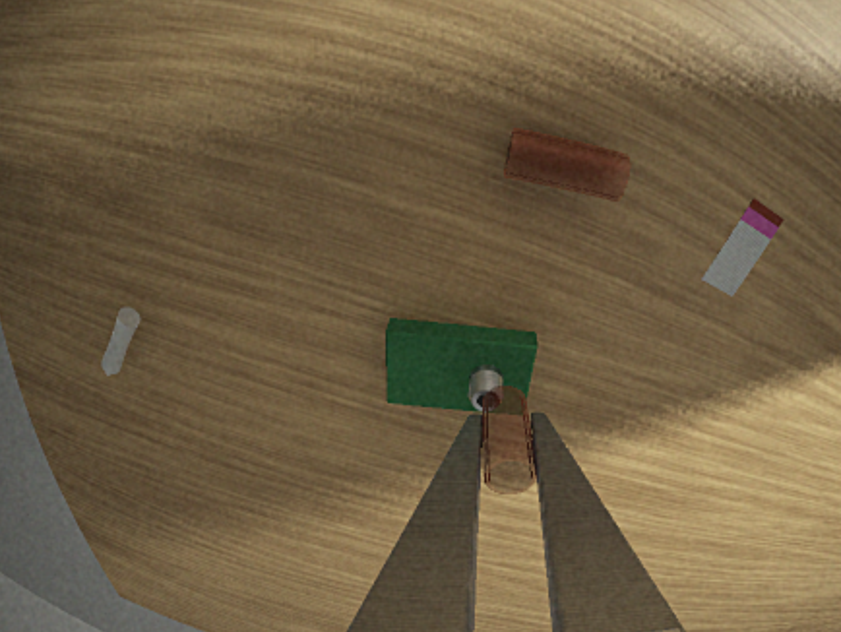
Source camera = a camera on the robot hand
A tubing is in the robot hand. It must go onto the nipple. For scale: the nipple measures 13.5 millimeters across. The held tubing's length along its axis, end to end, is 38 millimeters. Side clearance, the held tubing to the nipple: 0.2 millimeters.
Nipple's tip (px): (485, 401)
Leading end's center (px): (504, 403)
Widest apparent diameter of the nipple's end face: 28 px
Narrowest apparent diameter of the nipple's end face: 21 px
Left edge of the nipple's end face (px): (471, 401)
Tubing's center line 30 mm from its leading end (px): (509, 459)
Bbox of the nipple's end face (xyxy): [471, 390, 499, 411]
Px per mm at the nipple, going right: 2.7
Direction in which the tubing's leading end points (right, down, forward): [-0.05, -0.53, 0.85]
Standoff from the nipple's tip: 1.8 mm
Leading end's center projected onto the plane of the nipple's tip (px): (504, 400)

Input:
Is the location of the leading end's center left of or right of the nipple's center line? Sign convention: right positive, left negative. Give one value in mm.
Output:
6.9

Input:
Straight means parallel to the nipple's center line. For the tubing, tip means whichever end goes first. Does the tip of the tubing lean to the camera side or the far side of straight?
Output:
It leans to the far side, by 4°.

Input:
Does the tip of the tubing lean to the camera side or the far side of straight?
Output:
It leans to the far side, by 4°.
